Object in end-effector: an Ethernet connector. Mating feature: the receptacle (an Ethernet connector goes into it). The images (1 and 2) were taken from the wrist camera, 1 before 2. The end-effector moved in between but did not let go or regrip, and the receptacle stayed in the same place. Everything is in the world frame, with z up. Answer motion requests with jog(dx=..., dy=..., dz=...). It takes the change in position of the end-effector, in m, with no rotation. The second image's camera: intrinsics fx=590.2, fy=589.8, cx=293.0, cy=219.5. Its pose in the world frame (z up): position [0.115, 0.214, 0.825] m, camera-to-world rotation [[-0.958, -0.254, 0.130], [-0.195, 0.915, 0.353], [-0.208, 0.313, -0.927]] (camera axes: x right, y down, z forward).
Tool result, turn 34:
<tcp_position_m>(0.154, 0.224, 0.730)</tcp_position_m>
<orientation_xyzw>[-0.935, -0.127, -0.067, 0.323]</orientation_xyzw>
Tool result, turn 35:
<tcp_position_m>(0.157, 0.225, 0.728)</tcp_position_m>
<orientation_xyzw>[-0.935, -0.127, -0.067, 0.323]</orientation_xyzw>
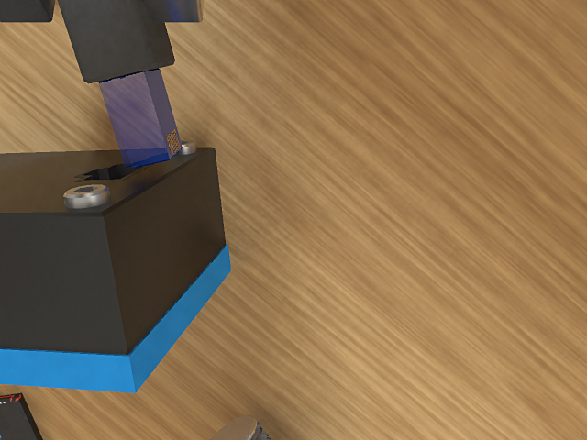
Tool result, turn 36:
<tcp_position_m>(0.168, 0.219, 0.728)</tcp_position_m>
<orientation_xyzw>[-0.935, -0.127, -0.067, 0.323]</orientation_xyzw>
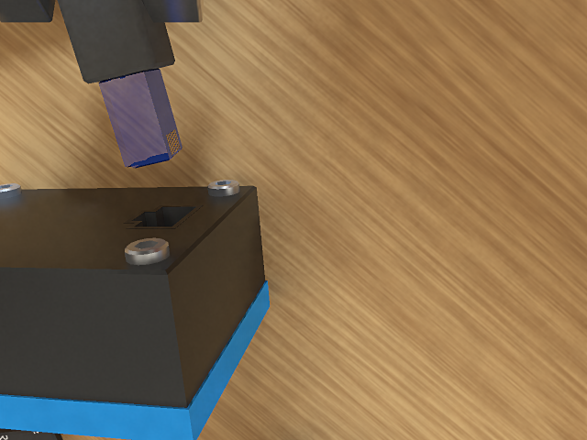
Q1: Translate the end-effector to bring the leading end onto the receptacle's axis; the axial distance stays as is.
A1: jog(dx=0.001, dy=0.000, dz=-0.001)
